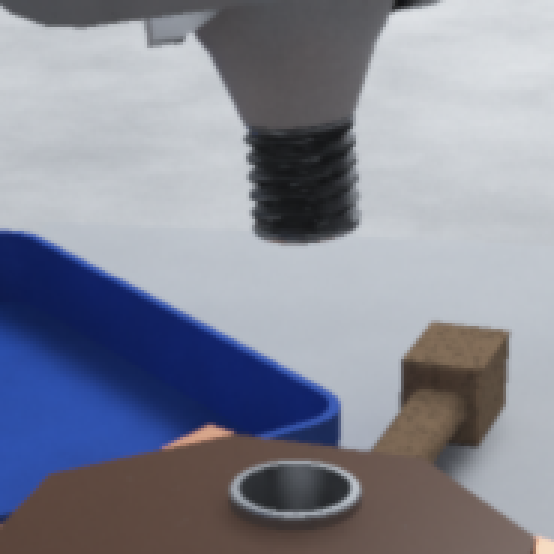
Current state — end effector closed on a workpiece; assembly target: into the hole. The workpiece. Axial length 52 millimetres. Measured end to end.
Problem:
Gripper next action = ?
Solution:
Swing the workpiece's tail end 5° right, pivoting on its lower end. Shift the workpiece 1.6 mm left and 1.6 mm towards the camera. Then push it straight in.
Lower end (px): [307, 227]
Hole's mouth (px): [295, 487]
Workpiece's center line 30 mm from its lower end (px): [291, 20]
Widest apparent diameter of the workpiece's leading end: 103 px
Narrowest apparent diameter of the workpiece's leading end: 31 px
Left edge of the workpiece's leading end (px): [255, 231]
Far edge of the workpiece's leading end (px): [307, 212]
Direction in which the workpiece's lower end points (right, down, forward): [0.09, 0.86, 0.51]
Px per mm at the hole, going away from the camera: 2.7
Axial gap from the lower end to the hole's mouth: 42.0 mm
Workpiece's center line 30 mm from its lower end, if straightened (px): [308, 20]
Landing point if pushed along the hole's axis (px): [304, 483]
